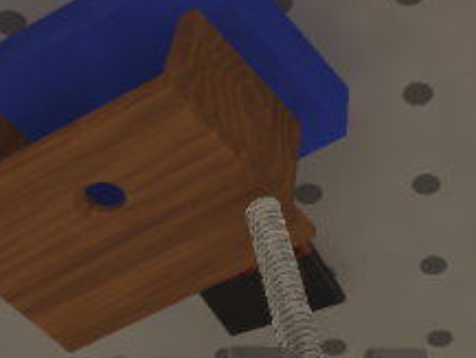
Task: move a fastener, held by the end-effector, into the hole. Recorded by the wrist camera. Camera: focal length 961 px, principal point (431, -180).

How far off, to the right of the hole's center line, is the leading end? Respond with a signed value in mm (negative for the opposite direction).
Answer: 22
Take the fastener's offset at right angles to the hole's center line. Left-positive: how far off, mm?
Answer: -22 mm
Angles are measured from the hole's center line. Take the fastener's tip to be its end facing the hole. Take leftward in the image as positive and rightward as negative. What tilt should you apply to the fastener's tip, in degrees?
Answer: -18°
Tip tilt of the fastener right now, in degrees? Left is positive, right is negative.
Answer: +18°
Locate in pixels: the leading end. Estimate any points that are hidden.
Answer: (262, 208)
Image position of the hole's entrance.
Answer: (102, 203)
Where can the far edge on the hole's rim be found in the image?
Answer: (100, 217)
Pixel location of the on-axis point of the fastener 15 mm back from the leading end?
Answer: (287, 300)
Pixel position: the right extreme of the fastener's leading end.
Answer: (279, 206)
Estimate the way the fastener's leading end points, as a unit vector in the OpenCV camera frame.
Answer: [-0.35, -0.46, 0.81]
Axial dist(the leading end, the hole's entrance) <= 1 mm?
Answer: yes
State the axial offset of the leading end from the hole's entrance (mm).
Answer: 1
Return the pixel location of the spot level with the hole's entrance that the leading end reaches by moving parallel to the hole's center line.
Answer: (263, 203)
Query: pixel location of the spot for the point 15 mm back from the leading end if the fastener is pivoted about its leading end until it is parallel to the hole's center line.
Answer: (249, 303)
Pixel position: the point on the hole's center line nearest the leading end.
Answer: (101, 208)
